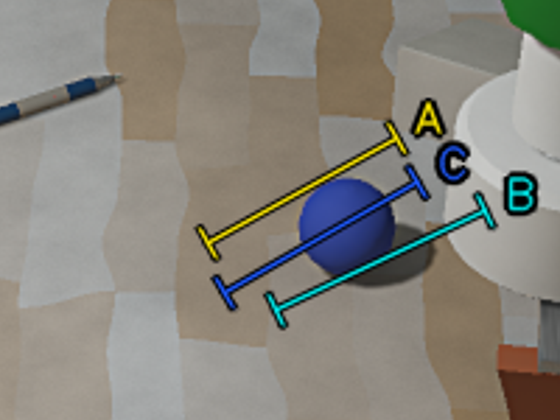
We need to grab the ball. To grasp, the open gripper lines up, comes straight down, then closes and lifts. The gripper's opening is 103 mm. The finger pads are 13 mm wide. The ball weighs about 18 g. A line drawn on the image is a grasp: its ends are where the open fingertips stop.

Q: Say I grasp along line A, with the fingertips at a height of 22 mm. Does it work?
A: No.
